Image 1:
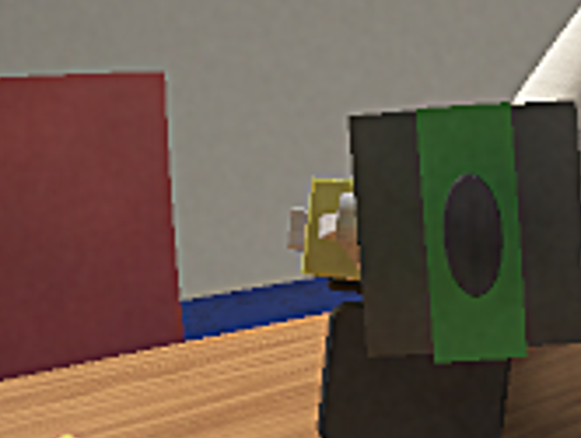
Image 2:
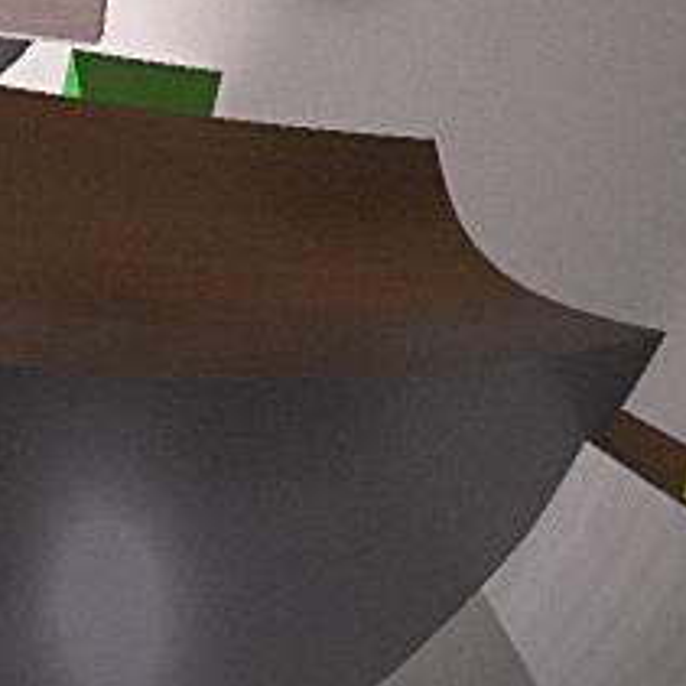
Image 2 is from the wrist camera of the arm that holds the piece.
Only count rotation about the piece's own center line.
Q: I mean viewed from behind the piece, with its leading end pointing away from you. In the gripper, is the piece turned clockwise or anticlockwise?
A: clockwise

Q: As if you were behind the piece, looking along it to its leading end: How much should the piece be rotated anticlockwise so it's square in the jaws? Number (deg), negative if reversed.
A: 10

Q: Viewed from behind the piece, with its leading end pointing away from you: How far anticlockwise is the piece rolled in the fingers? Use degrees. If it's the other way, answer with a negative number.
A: -10

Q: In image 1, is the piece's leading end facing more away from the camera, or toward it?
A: toward
